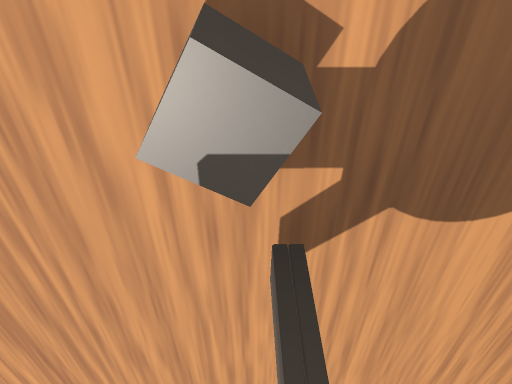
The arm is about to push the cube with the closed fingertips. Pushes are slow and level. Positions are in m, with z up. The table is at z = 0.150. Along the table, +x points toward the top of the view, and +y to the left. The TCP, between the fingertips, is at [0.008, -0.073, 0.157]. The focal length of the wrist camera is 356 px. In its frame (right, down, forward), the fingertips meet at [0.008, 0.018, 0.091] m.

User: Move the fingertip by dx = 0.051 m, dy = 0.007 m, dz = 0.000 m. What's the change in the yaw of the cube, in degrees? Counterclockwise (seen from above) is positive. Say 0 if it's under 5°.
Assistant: 30

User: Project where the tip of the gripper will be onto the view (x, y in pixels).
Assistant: [260, 59]
